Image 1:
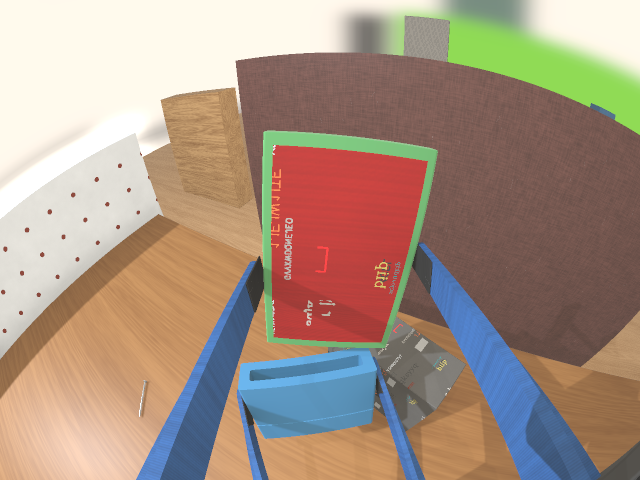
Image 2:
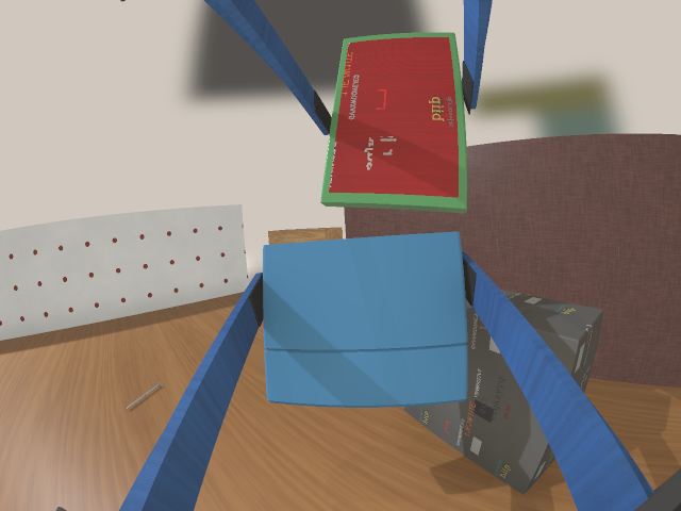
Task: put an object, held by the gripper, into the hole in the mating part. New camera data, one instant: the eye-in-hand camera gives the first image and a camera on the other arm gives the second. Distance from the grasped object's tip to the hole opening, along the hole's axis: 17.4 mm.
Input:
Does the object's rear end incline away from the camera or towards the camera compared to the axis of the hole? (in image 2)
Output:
towards
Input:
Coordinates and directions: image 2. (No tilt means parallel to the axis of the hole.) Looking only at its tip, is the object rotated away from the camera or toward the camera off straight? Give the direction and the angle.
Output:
Away from the camera, 6°
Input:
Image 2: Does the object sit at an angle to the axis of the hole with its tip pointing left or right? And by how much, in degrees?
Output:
left, 9 deg
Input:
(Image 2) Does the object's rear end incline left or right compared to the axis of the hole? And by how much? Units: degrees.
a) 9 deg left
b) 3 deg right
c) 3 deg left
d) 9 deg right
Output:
d
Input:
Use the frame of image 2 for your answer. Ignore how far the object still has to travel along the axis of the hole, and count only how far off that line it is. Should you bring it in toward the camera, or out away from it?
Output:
In toward the camera
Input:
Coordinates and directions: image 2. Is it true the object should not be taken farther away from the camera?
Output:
Yes
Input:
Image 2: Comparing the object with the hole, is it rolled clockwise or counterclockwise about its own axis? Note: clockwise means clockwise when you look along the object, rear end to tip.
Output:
clockwise
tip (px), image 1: x=327, y=341
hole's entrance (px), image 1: x=305, y=369
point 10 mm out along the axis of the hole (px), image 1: x=303, y=358
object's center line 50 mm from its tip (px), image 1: x=337, y=270
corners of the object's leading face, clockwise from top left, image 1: x=268, y=332, x=383, y=338, x=385, y=348, x=266, y=342
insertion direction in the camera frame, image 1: [0.09, 0.92, 0.38]
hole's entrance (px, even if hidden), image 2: x=360, y=243
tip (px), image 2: x=391, y=206
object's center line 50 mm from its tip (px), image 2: x=397, y=114
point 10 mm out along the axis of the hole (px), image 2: x=359, y=222
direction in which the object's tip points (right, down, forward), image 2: [-0.11, 0.99, -0.06]
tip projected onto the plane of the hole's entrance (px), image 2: x=394, y=243
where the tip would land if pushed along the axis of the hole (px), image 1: x=329, y=361
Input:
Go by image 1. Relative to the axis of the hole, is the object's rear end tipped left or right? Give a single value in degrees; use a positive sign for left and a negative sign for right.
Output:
-9
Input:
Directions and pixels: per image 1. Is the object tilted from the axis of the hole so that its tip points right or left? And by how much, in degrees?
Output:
left, 9 deg
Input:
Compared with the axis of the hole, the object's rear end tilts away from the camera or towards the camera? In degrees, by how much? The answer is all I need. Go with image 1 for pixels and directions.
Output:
towards, 6 deg
